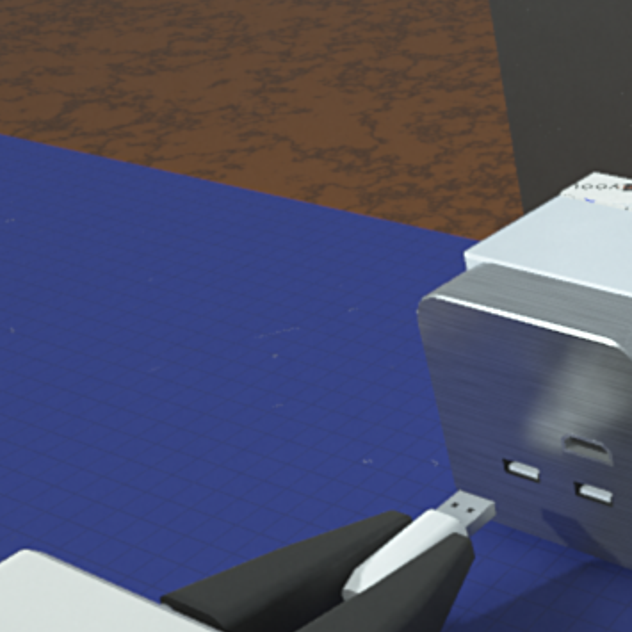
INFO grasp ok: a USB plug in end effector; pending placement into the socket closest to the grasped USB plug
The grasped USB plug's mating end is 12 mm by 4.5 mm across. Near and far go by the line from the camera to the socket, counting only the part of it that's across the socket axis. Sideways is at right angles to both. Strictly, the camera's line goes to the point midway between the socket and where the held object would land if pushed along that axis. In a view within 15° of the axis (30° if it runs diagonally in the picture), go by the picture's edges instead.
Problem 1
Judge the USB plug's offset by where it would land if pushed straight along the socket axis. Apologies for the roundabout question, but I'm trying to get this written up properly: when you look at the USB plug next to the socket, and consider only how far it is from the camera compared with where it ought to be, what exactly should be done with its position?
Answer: Move it closer to the camera
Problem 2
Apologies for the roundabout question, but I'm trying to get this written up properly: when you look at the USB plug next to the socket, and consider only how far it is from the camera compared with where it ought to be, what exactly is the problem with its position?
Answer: It's too far from the camera
